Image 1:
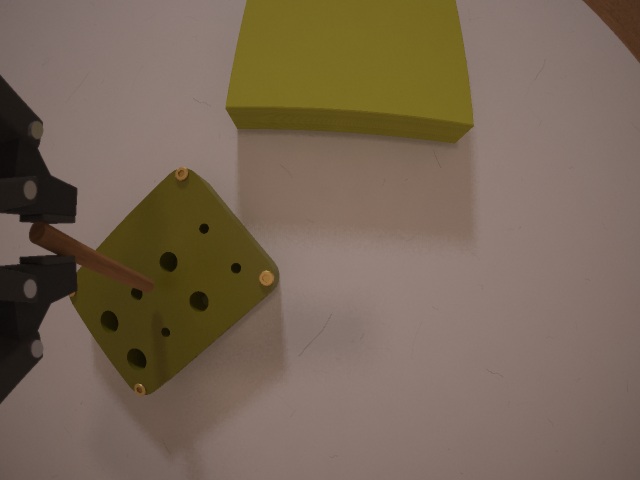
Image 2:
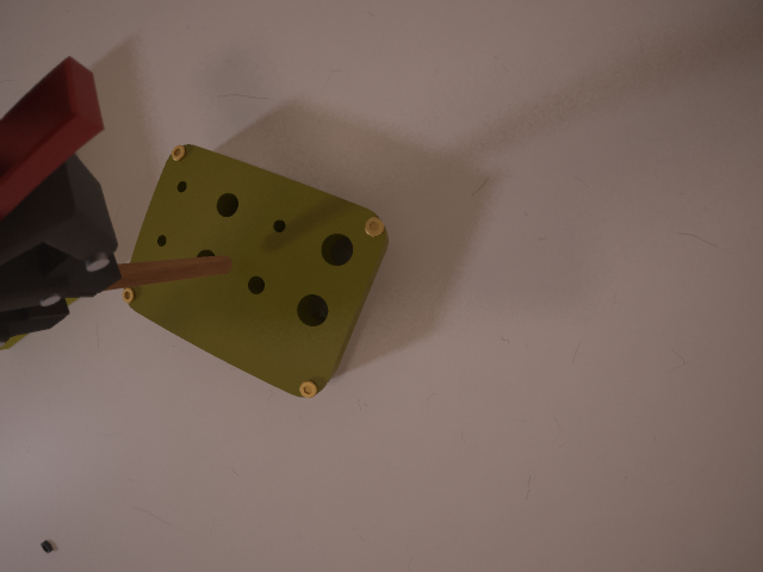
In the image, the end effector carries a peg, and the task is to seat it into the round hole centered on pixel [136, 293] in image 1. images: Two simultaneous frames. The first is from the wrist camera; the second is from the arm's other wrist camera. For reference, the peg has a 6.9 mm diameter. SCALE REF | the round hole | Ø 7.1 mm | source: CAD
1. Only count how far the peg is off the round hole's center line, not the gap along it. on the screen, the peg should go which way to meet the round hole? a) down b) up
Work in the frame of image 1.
a

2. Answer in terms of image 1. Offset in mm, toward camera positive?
12 mm

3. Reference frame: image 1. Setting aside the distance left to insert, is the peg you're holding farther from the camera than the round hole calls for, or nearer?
Nearer

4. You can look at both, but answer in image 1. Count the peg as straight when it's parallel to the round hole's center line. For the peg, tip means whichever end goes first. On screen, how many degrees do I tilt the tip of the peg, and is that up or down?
13°, up

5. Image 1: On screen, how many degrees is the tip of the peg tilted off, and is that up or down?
13°, down

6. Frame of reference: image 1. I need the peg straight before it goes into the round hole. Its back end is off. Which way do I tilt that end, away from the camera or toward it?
Away from the camera.

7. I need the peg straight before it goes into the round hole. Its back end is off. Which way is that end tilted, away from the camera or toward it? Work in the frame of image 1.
Toward the camera.
